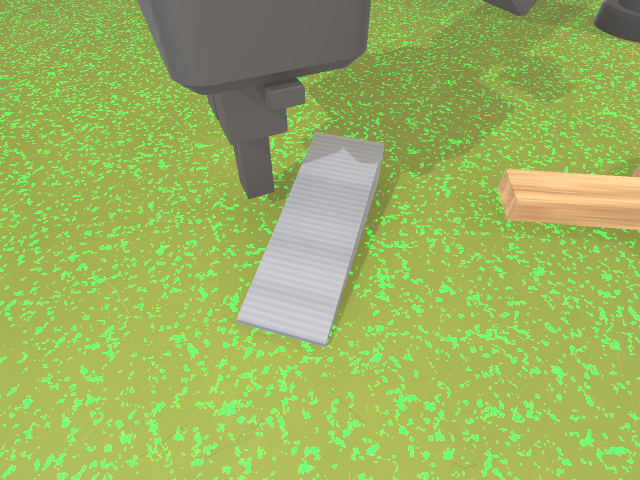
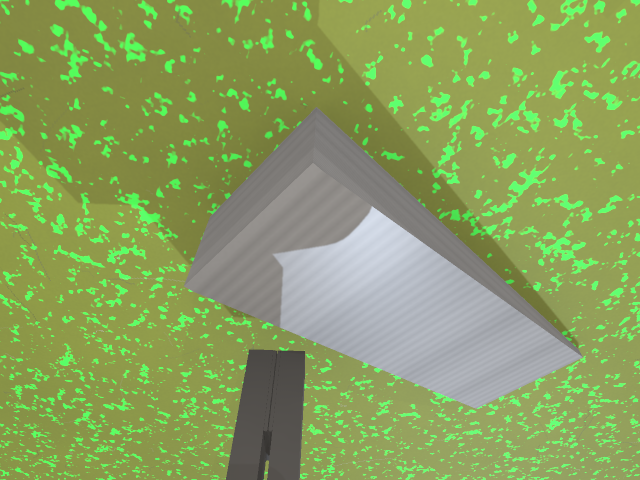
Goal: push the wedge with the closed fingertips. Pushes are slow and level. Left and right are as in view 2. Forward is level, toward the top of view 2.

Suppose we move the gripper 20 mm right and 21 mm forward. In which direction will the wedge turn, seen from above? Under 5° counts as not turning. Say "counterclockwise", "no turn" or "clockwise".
no turn

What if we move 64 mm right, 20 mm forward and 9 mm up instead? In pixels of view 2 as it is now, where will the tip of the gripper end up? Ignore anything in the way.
(541, 347)

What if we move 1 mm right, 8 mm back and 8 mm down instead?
(286, 360)
